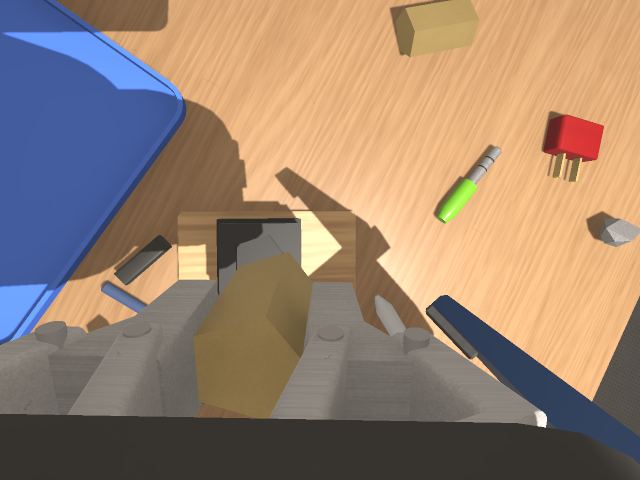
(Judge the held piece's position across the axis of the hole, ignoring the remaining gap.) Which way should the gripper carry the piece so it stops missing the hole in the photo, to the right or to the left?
It should carry it to the left.
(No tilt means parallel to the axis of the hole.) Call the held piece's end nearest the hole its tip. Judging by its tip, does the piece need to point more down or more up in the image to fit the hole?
down
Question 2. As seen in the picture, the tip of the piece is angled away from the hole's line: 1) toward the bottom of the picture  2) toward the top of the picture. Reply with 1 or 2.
2
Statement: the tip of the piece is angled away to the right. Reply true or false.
true
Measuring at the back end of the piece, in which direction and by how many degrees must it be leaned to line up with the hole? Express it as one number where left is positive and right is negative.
-11°
